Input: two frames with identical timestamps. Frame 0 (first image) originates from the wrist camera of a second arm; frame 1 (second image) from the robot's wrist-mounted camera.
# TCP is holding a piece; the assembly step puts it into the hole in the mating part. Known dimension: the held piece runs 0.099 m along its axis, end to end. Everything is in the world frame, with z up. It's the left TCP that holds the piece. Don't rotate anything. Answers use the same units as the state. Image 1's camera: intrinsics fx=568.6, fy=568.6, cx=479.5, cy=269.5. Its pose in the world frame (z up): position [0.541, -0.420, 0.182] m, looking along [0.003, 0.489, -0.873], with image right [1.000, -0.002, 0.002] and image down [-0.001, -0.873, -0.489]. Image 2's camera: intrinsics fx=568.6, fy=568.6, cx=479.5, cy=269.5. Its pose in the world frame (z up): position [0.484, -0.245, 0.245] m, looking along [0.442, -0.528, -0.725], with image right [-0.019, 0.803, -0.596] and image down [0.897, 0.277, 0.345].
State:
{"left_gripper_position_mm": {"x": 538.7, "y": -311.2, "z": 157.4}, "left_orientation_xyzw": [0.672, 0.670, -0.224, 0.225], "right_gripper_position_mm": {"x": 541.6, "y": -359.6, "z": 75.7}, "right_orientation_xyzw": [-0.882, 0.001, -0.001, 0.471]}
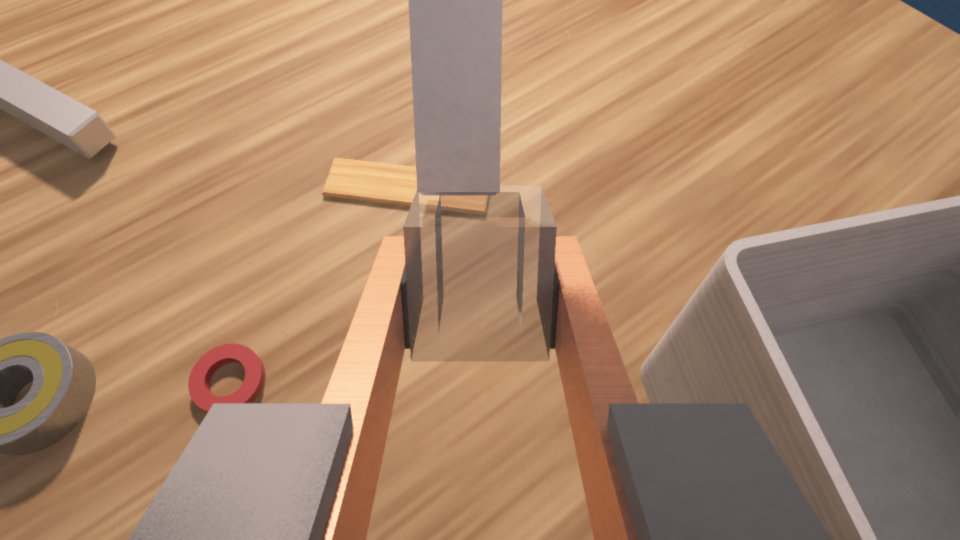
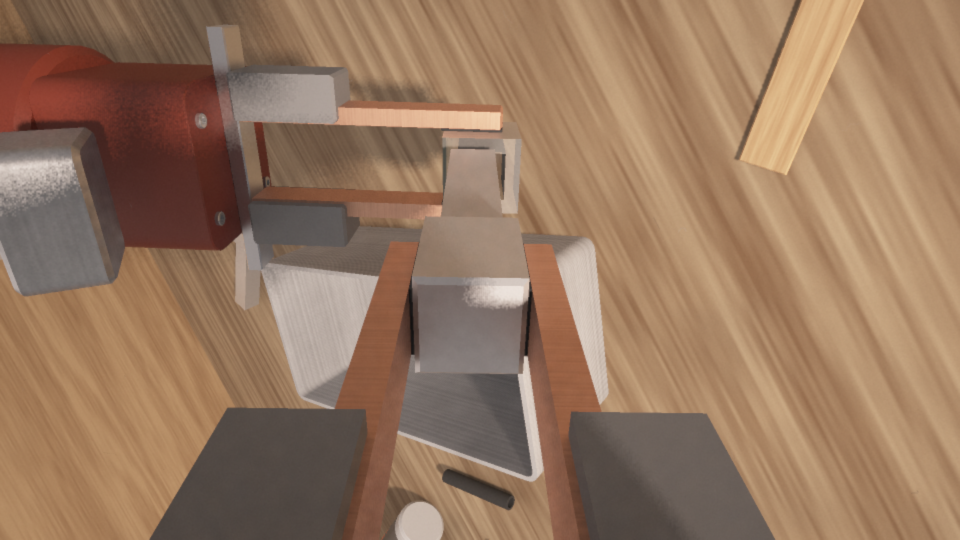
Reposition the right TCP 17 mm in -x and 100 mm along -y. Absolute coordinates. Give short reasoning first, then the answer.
Now at {"x": 541.6, "y": -359.6, "z": 75.7}
Move by {"x": -17.0, "y": -100.0, "z": 0.0}
x: 541.6 - 17.0 = 524.6
y: -359.6 - 100.0 = -459.6
z: 75.7 + 0.0 = 75.7
Answer: {"x": 524.6, "y": -459.6, "z": 75.7}
